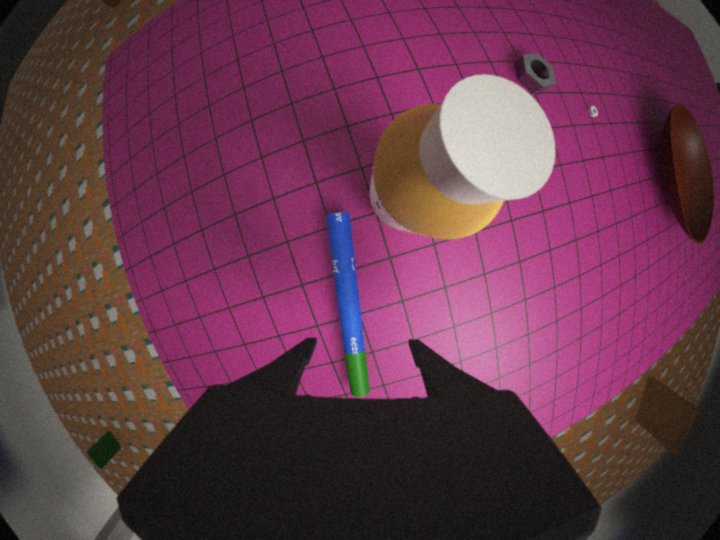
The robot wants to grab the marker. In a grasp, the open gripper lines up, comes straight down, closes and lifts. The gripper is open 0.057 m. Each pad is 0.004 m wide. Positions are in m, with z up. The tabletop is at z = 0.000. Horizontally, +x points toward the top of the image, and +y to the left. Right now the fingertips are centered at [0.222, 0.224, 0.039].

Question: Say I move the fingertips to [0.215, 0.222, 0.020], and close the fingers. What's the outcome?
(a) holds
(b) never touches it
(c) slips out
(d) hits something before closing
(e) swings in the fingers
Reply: b

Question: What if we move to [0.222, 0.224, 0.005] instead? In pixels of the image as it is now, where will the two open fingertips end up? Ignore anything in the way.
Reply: [325, 320] and [401, 321]

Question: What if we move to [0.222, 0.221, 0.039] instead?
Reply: [322, 340] and [413, 341]

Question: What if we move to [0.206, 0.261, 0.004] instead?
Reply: [280, 338] and [352, 341]

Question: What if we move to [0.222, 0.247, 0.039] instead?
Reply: [283, 338] and [373, 342]

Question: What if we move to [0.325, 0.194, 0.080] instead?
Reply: [366, 149] and [493, 159]
